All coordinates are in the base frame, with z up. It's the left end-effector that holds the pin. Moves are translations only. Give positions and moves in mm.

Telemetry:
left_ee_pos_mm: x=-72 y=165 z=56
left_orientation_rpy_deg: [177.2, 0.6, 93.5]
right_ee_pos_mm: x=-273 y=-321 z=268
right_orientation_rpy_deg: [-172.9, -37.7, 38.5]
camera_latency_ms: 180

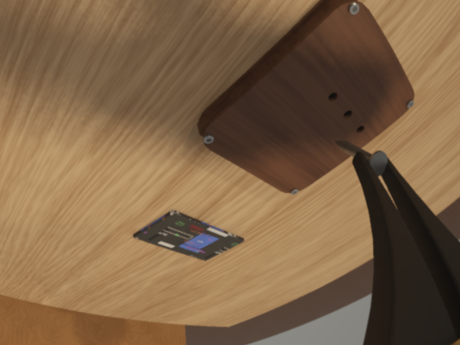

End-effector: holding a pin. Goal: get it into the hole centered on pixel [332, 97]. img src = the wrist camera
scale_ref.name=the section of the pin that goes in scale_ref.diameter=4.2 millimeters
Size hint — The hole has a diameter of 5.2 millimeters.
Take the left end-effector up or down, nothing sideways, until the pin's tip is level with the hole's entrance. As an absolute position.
x=-72 y=165 z=29
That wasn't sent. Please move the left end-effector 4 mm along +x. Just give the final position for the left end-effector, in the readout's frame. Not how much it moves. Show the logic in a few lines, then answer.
Now at x=-72 y=165 z=56
Move by x=4 y=0 z=0
x: -72 + 4 = -68
y: 165 + 0 = 165
z: 56 + 0 = 56
Final answer: x=-68 y=165 z=56
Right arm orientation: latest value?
[-172.9, -37.7, 38.5]
